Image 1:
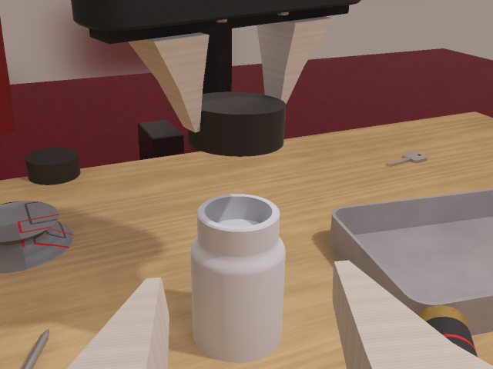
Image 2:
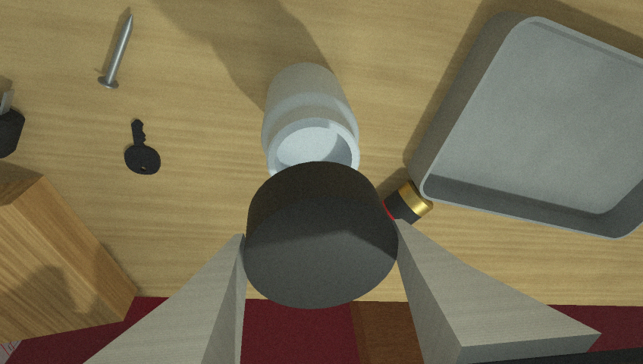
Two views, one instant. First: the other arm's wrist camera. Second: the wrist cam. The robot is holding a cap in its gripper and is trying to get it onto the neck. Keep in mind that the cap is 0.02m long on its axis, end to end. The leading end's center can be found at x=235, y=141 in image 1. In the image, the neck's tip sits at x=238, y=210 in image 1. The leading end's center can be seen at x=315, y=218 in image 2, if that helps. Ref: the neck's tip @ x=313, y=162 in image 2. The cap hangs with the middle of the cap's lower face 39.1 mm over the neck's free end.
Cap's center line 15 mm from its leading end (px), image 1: x=236, y=112
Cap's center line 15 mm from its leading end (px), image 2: x=320, y=248
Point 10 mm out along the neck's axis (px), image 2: x=315, y=174
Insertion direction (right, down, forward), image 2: [-0.08, -0.56, 0.83]
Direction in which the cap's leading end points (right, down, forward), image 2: [-0.13, -0.53, 0.84]
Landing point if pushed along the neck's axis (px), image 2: x=309, y=163
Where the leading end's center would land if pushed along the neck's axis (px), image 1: x=235, y=211

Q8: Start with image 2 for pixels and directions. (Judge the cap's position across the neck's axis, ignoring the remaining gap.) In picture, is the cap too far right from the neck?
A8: No

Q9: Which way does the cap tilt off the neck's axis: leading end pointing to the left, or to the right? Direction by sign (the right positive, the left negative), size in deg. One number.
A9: -3

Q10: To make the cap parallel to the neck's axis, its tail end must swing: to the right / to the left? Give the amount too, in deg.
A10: Left, 3°

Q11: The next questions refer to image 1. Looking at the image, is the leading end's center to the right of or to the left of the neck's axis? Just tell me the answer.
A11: Left

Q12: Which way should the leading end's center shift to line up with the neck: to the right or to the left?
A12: Right
